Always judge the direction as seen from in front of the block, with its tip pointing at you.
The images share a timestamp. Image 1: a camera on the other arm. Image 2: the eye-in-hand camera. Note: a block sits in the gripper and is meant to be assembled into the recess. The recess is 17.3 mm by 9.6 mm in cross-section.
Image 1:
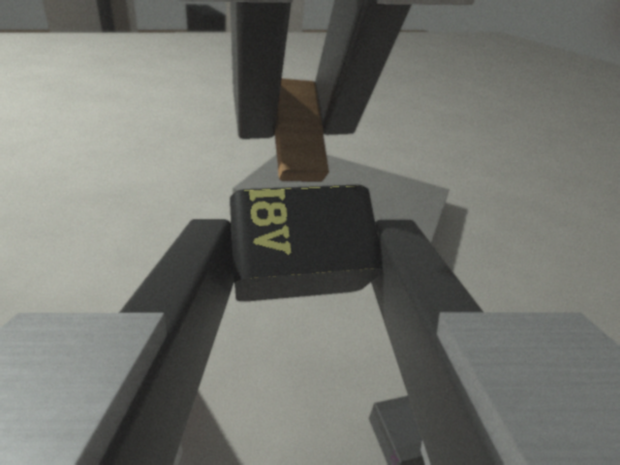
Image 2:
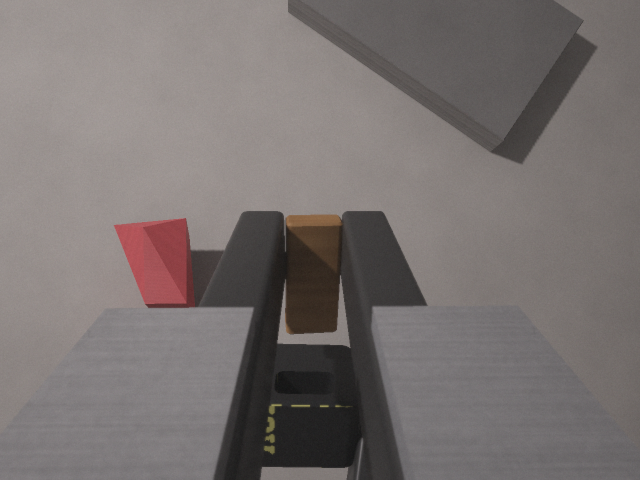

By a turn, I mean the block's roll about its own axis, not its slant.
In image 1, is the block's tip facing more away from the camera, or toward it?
toward
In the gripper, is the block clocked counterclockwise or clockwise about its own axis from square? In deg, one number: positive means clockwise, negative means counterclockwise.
7
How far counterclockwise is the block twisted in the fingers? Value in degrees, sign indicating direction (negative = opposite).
-7
